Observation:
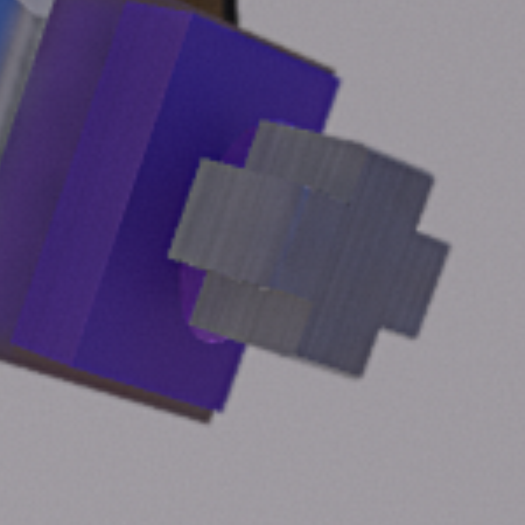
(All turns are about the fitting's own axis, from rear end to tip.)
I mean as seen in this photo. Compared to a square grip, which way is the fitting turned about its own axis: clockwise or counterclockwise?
clockwise
